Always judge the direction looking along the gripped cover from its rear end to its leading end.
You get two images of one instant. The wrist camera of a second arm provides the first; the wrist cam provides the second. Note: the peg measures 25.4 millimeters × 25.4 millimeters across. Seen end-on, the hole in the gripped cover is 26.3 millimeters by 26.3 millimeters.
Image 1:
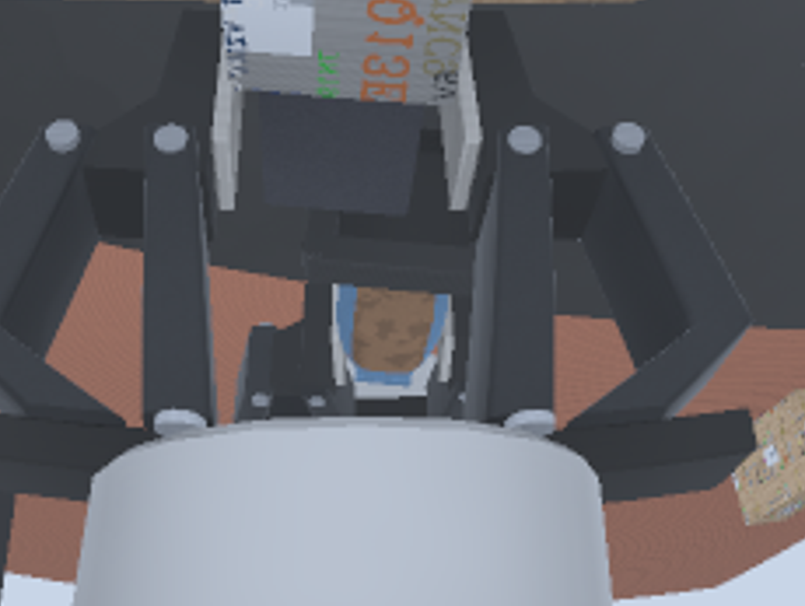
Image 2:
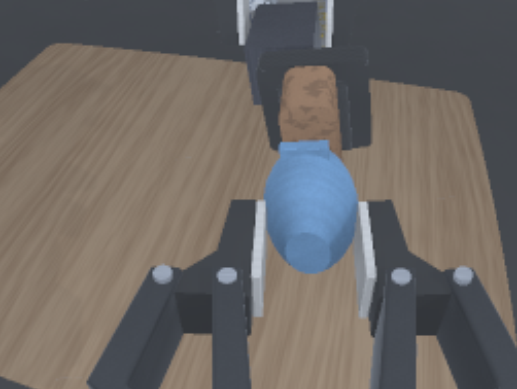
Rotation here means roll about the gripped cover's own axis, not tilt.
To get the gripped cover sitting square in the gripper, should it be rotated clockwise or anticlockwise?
Clockwise
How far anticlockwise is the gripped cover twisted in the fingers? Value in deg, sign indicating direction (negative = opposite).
7
